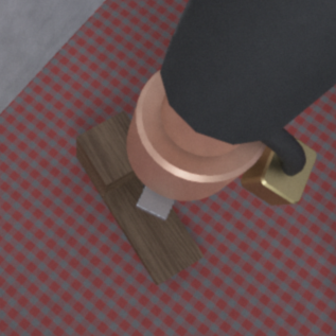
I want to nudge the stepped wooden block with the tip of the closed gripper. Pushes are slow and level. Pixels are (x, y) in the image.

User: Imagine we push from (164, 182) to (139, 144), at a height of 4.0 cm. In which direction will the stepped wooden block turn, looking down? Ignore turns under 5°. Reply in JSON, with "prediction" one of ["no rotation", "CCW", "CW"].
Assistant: {"prediction": "CCW"}
